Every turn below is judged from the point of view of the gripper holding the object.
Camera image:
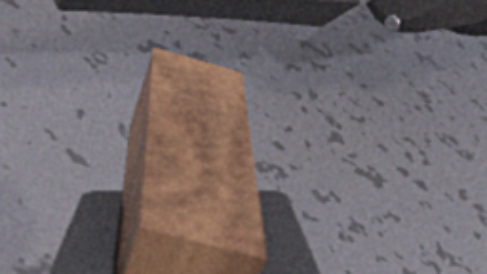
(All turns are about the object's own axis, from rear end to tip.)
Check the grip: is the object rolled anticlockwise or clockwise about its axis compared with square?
Clockwise
